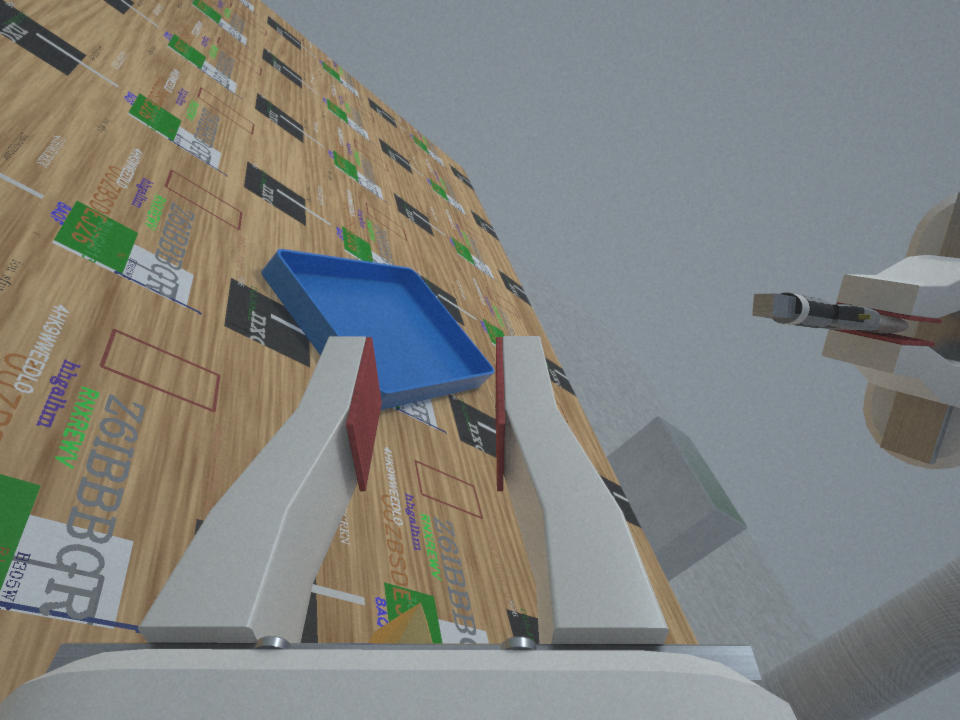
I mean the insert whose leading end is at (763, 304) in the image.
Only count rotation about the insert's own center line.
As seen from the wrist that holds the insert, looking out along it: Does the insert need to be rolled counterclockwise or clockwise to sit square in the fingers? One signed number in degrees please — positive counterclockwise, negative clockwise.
11
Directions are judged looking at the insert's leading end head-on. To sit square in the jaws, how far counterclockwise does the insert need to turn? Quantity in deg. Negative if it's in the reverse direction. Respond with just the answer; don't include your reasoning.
-11
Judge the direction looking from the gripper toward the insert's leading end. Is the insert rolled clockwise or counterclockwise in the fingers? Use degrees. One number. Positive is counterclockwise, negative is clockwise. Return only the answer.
-11
